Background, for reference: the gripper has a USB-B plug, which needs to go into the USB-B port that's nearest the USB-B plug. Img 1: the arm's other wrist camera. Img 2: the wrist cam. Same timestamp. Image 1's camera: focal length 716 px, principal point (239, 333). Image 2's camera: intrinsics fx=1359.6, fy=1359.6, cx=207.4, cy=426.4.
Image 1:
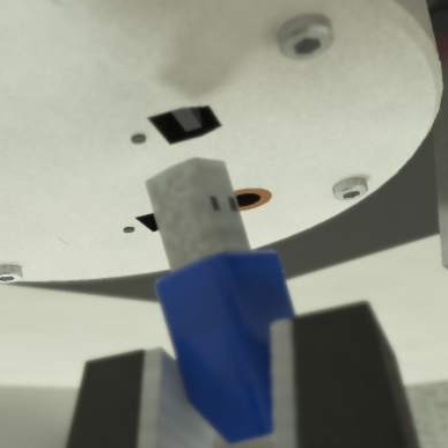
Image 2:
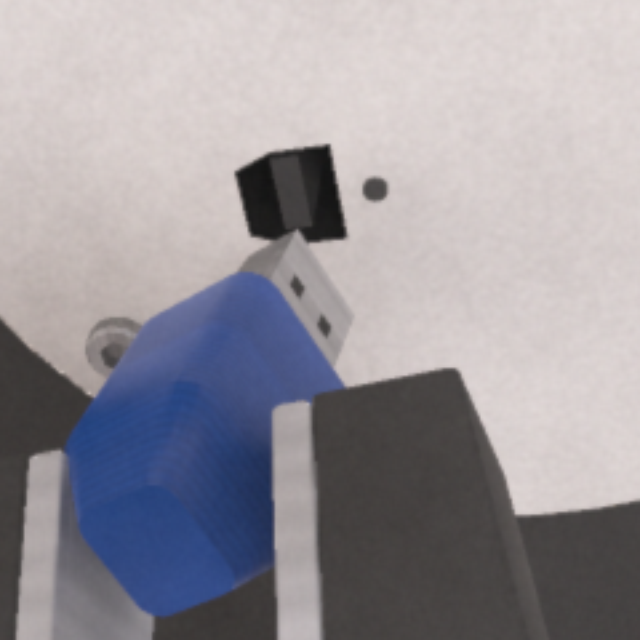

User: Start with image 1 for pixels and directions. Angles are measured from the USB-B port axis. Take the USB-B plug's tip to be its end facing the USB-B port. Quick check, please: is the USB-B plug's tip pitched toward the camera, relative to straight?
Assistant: Yes
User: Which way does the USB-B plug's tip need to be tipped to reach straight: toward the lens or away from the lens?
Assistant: Away from the lens, by 7°.
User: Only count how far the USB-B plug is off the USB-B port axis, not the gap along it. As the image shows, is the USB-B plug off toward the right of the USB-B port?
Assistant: No
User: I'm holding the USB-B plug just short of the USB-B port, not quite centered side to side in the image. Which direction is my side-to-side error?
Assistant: Leftward.
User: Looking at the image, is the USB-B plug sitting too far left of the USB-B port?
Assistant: Yes
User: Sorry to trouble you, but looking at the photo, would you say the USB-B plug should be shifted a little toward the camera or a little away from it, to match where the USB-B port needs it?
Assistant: away
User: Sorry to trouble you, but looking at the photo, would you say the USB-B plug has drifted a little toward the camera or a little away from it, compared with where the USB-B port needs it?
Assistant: toward
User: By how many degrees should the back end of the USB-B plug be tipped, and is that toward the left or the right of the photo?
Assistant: 7°, toward the left.
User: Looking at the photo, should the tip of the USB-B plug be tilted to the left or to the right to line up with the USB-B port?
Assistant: To the right.
